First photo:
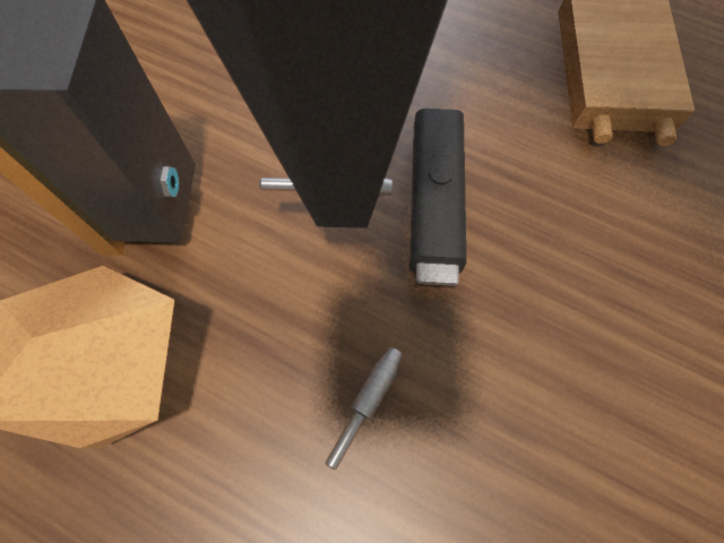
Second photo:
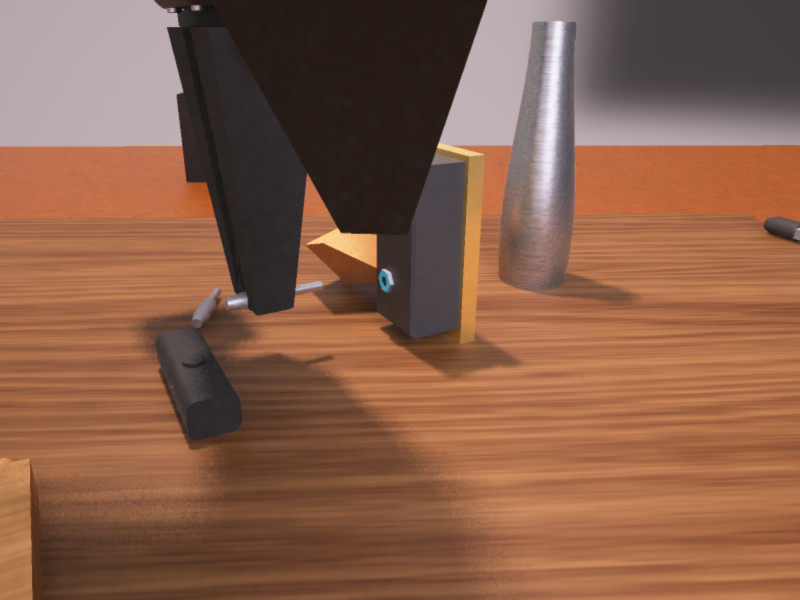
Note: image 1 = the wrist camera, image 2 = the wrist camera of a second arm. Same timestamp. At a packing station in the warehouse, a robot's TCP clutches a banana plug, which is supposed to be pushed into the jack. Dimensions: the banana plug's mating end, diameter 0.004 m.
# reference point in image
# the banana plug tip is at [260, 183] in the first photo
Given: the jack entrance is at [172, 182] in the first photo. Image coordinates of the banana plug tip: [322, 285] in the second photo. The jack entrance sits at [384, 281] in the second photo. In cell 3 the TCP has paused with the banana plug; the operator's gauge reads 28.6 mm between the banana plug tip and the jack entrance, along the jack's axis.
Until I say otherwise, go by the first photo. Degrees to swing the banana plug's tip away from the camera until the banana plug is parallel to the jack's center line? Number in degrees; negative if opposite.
1
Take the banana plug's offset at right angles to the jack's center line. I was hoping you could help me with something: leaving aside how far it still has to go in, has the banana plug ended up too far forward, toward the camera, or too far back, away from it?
forward
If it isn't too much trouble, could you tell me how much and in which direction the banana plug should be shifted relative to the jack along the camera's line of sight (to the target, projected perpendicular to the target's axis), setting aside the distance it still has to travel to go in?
3.4 mm away from the camera
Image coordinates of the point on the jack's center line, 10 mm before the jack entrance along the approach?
[204, 182]
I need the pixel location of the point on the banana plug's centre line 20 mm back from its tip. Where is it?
[325, 185]
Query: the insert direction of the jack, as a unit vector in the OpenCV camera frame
[-1.00, -0.02, 0.02]
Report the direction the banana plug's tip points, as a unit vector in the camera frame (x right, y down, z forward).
[-1.00, -0.03, 0.01]
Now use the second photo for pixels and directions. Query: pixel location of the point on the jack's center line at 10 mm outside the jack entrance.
[364, 285]
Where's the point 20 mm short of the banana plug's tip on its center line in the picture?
[276, 294]
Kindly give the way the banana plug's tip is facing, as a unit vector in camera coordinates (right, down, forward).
[0.86, -0.19, 0.46]
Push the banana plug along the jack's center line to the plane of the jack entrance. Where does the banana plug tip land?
[382, 273]
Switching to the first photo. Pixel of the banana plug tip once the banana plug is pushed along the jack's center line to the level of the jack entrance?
[168, 182]
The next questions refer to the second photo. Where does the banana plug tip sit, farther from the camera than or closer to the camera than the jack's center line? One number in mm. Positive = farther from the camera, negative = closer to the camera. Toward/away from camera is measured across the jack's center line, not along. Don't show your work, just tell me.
0.6
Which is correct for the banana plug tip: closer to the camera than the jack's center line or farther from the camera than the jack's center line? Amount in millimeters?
0.6 mm farther
